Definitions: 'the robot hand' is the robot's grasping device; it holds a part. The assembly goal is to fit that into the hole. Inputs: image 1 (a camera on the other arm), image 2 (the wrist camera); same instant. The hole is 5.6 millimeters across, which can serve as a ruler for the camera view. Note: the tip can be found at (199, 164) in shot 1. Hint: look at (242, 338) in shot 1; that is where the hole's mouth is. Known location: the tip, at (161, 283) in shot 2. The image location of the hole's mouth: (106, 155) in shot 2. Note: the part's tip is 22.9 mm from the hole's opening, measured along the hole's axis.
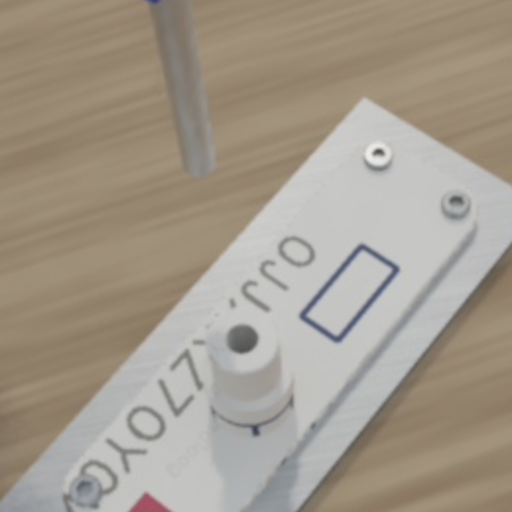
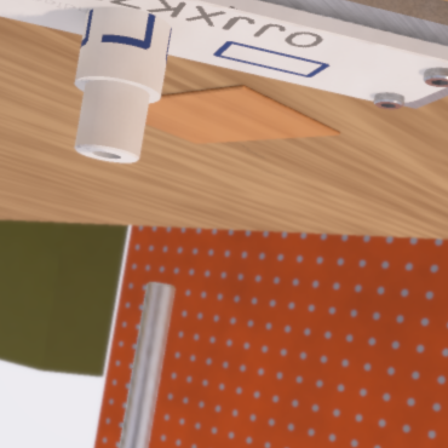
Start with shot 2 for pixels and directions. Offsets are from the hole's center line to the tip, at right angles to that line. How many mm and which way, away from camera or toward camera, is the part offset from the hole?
13.0 mm toward the camera.
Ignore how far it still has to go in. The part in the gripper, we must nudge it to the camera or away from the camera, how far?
Away from the camera, 13.0 mm.
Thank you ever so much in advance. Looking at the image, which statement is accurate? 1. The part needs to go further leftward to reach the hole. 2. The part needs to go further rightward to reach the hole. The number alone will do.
1
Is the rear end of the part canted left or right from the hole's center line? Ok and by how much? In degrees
0.0 degrees
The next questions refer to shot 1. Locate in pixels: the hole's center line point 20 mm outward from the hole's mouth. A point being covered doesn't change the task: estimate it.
(232, 279)
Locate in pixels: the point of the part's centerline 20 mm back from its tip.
(182, 73)
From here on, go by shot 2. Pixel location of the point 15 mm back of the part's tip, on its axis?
(147, 368)
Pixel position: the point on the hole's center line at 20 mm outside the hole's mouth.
(88, 259)
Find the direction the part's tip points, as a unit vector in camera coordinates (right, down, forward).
[0.17, -0.99, -0.01]
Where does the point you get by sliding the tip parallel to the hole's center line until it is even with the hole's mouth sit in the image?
(183, 153)
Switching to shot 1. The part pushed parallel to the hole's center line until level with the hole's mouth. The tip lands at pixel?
(214, 244)
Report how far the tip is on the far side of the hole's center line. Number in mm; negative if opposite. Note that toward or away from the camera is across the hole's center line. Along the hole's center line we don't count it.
18.8
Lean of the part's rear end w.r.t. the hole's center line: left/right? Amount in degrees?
0.0 degrees
